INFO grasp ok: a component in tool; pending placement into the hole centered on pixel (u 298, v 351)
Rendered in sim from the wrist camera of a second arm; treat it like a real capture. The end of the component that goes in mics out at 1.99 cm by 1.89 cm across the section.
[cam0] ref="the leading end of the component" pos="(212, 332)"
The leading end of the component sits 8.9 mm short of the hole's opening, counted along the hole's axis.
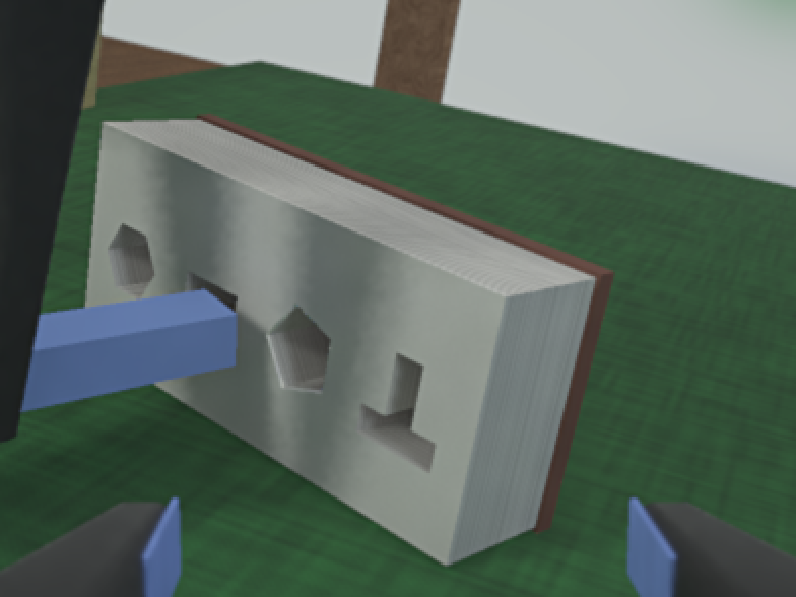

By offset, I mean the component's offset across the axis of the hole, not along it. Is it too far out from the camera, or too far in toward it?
Too far out from the camera, 18 mm.
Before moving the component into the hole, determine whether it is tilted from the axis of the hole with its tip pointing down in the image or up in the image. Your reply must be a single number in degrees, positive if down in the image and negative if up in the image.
0.0
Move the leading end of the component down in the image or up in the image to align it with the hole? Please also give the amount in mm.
Down, 8 mm
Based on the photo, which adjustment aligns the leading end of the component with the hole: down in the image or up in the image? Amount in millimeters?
Down, 8 mm
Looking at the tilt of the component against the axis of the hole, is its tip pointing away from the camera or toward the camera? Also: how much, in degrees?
0.0°
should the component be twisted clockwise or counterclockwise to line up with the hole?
clockwise
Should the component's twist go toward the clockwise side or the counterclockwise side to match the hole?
clockwise
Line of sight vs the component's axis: 51.0°
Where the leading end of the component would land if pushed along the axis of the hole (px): (240, 327)
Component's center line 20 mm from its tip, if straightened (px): (144, 345)
